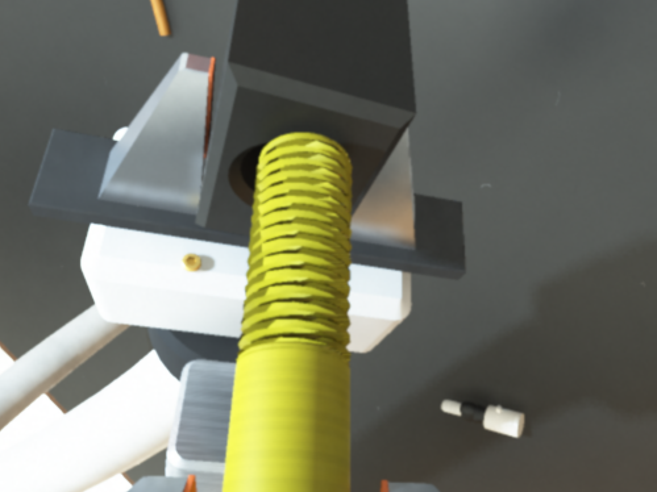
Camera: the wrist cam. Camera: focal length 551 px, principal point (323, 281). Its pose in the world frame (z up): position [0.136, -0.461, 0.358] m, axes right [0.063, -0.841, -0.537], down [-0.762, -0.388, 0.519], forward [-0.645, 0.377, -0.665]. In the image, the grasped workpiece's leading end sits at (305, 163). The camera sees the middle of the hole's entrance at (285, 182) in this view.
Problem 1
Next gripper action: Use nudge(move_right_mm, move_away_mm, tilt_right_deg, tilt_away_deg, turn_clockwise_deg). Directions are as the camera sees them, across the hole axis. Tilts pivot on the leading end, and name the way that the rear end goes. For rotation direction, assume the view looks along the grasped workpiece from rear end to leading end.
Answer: nudge(-3.2, 7.1, 0, 0, 0)
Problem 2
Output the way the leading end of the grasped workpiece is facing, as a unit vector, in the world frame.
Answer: [0.35, 0.50, -0.79]
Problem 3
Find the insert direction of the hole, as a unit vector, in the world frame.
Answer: [0.35, 0.50, -0.79]
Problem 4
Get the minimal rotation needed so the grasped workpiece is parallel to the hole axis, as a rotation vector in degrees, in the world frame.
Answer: [0, 0, 0]
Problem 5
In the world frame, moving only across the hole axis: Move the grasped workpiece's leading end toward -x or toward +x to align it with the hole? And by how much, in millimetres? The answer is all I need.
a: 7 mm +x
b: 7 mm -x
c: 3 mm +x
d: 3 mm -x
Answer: b
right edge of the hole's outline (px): (331, 185)
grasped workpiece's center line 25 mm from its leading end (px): (297, 293)
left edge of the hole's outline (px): (239, 178)
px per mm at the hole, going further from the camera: 3.6
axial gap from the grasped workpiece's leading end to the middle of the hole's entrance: 2 mm
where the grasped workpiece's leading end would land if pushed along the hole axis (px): (305, 156)
